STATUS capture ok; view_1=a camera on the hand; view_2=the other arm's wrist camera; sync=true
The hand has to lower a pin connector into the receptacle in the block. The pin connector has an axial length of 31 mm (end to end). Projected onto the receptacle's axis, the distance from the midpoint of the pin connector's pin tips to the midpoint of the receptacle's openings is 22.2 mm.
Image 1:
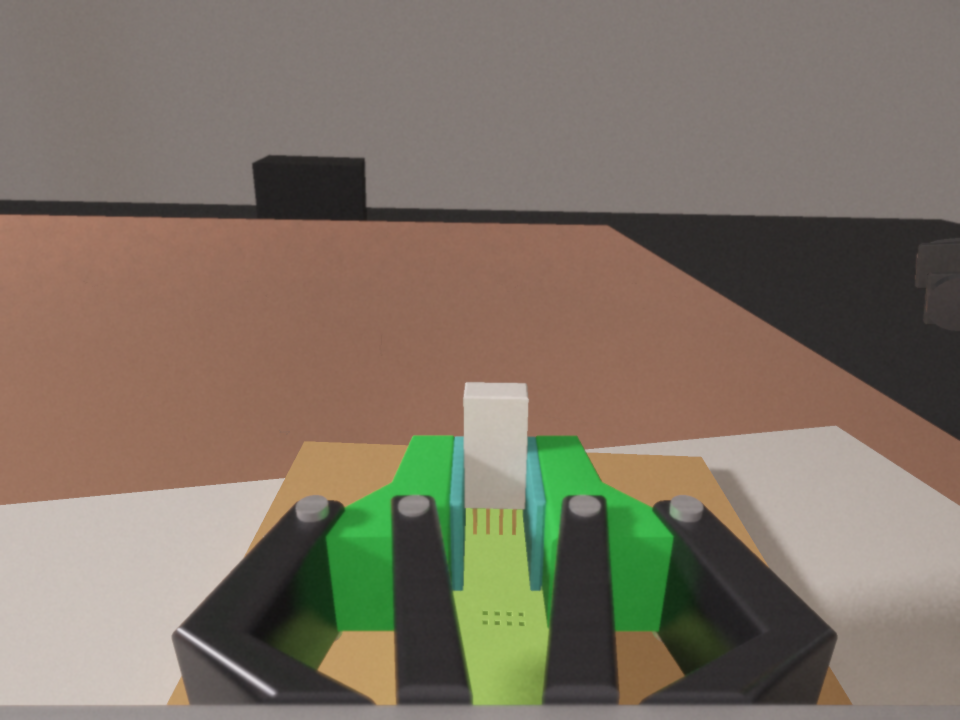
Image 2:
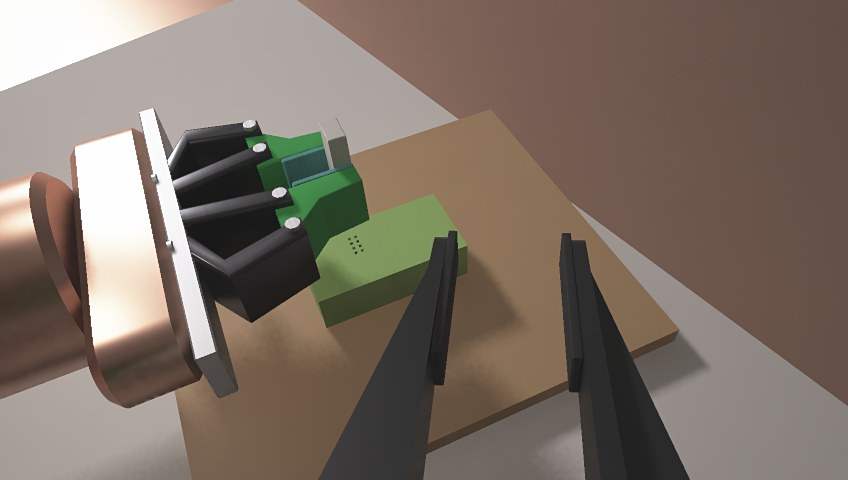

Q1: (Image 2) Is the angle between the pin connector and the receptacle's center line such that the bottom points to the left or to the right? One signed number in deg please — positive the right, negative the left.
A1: 0
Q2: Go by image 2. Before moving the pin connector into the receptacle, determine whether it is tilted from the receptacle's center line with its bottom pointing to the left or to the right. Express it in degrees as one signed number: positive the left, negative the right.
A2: 0
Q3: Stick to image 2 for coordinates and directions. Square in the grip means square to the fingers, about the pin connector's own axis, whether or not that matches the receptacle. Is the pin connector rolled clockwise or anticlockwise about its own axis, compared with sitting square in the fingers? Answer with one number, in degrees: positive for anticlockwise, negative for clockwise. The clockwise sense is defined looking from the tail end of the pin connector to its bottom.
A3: -2
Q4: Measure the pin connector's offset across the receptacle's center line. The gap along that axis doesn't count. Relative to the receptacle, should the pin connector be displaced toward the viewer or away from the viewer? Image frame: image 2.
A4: Toward the viewer
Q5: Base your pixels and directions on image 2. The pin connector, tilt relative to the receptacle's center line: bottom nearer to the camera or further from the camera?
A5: Nearer
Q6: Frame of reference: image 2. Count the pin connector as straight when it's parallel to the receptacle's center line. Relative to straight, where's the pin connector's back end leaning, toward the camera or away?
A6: It's leaning away from the camera.
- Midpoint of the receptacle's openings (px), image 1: [503, 617]
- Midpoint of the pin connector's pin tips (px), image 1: [494, 529]
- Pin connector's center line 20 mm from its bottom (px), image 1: [495, 441]
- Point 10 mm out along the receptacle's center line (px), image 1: [506, 580]
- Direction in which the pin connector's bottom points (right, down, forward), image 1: [0.00, 0.92, 0.39]
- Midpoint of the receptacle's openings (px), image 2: [356, 244]
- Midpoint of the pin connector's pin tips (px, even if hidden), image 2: [346, 197]
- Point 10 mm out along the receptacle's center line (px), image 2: [352, 227]
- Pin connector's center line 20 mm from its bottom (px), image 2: [337, 154]
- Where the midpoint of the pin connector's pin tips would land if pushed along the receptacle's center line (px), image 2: [355, 238]
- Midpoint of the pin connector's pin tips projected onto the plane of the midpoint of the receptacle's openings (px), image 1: [489, 614]
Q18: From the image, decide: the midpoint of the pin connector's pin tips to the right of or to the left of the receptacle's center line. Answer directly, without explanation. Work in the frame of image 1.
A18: Left
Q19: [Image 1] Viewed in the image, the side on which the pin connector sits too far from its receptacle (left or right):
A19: Left
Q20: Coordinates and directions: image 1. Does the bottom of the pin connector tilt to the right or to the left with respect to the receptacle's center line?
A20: Right
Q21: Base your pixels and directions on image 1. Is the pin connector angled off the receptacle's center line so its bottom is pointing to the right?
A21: Yes
